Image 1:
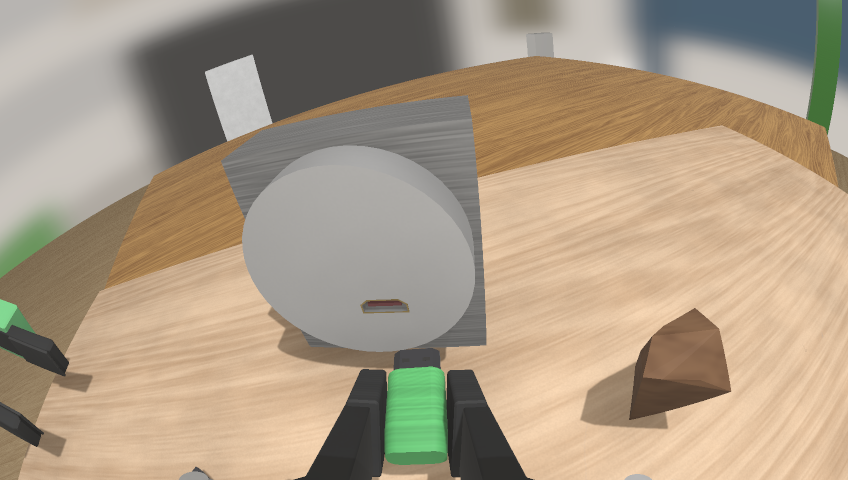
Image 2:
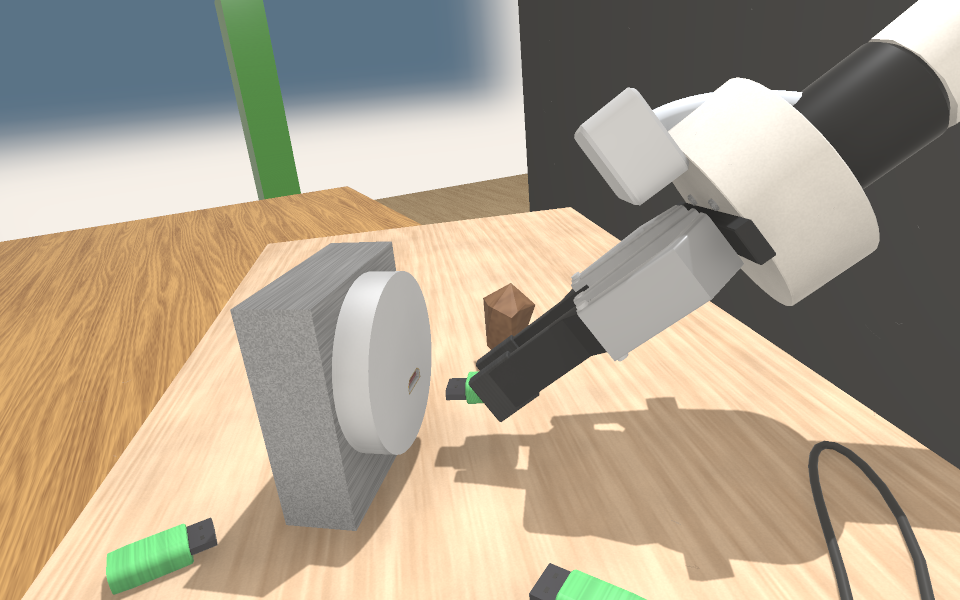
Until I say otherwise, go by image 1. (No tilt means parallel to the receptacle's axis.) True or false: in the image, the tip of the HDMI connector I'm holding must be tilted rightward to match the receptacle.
True

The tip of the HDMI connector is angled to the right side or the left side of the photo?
It is angled to the left side.

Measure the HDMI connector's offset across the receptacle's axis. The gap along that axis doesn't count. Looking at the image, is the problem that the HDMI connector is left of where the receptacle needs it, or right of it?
It's right of it.

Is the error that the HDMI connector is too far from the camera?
Yes

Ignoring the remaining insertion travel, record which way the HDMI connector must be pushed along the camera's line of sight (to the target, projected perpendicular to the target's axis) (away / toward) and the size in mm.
Toward, 6 mm

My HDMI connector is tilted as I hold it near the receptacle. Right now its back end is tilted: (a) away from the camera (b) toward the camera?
b
